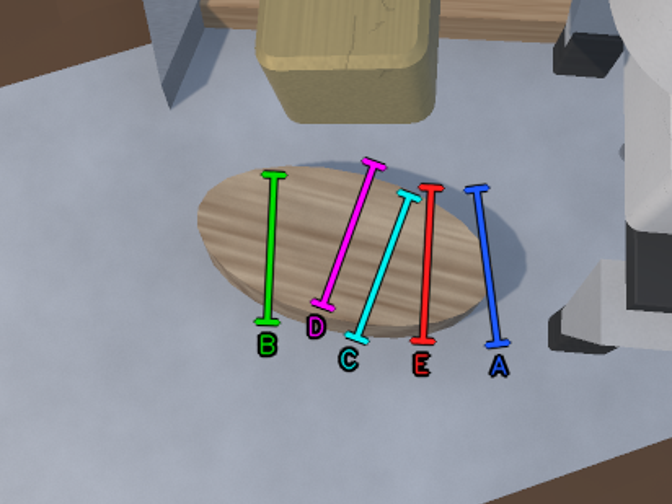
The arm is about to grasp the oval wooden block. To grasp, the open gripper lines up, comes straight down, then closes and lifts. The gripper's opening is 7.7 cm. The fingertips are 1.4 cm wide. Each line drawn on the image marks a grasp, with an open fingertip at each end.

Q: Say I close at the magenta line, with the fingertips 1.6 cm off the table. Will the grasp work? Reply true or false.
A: false
